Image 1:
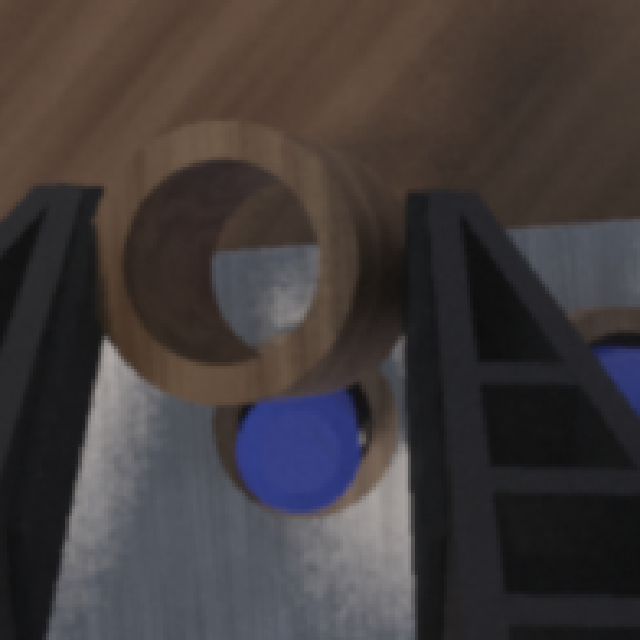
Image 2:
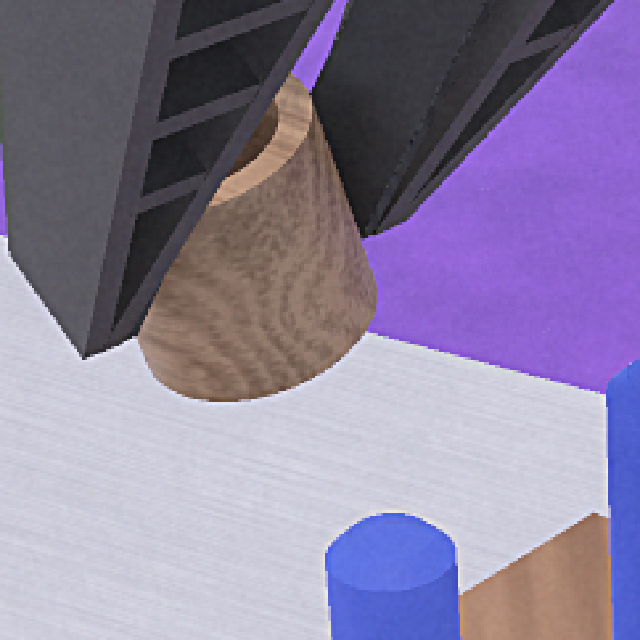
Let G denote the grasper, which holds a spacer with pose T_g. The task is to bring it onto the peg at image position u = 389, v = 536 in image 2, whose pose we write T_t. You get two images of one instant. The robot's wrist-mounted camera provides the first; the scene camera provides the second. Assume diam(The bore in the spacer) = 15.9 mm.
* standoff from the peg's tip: 15.4 mm
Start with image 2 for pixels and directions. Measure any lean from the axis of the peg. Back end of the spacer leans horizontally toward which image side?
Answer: Left
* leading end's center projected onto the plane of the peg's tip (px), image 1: (301, 274)
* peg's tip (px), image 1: (298, 452)
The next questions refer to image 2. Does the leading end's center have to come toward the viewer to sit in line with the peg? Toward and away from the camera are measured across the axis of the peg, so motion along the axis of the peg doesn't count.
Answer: yes
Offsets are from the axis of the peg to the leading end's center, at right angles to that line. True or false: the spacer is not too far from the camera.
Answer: False
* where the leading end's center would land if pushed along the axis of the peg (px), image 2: (274, 466)
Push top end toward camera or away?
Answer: away
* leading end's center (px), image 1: (298, 270)
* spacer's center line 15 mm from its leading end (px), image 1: (245, 264)
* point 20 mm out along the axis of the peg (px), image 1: (294, 468)
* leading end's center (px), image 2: (262, 322)
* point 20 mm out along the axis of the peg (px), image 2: (376, 343)
